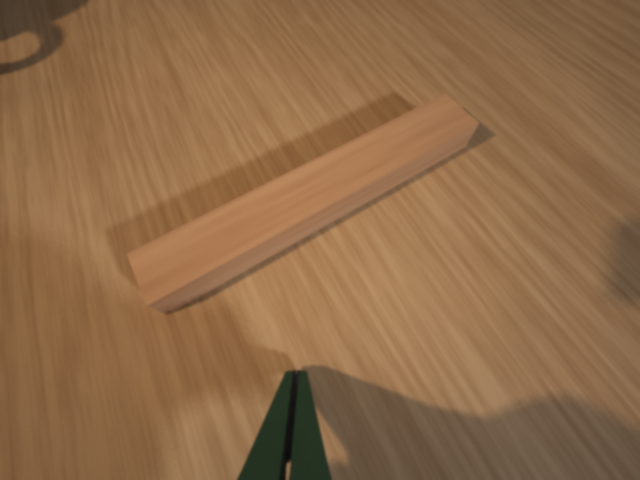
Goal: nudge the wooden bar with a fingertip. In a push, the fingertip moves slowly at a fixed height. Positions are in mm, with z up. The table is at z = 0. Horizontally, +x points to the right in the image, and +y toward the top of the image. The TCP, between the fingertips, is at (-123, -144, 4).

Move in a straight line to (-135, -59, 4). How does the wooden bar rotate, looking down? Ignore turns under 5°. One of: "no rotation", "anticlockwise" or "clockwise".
clockwise

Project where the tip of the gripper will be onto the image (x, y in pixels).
(277, 183)

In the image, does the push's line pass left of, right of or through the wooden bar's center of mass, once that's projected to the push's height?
Left of it

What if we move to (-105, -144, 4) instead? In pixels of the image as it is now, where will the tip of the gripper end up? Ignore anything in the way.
(345, 373)

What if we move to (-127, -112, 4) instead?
(288, 289)

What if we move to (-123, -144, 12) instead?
(294, 371)
